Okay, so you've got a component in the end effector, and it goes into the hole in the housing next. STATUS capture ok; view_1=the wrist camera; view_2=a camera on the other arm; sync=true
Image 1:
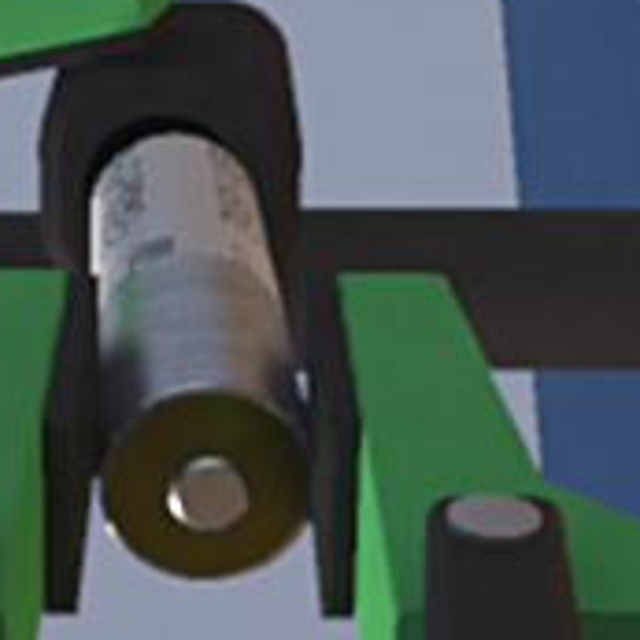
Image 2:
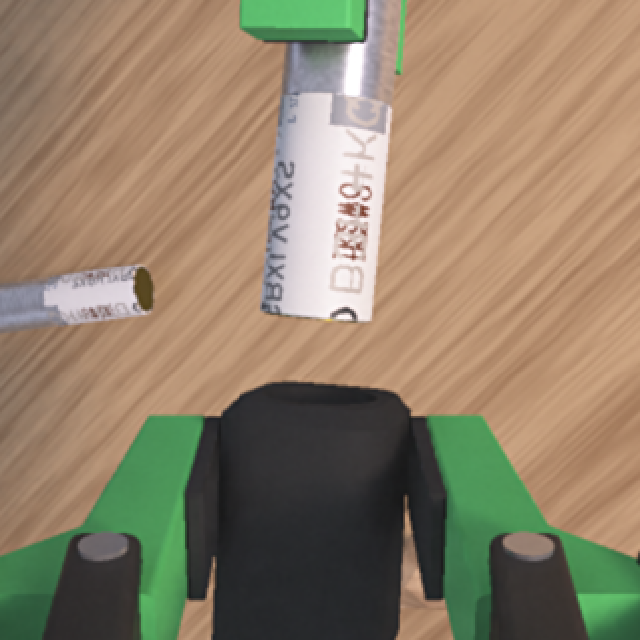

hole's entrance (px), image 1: (163, 191)
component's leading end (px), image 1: (173, 211)
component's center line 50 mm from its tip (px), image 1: (209, 486)
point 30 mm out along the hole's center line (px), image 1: (154, 311)
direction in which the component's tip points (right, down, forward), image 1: [-0.06, -0.31, 0.95]
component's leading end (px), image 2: (315, 318)
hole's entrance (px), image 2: (319, 395)
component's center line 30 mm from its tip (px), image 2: (337, 86)
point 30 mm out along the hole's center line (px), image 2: (331, 160)
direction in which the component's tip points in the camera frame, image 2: [-0.10, 1.00, 0.02]
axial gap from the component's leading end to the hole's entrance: 9.8 mm
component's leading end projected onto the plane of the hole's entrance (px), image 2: (311, 393)
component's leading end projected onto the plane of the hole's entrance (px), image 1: (175, 177)

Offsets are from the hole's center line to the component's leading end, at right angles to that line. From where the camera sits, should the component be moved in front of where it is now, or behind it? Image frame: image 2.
in front

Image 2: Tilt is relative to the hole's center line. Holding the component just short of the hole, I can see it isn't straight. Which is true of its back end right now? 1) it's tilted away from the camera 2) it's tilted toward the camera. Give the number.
1

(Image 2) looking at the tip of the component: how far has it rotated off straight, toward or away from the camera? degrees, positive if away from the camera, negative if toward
-3°

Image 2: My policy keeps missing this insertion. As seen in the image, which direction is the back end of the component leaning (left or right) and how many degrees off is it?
Right, 3 degrees

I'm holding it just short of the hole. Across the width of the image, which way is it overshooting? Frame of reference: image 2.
To the left.
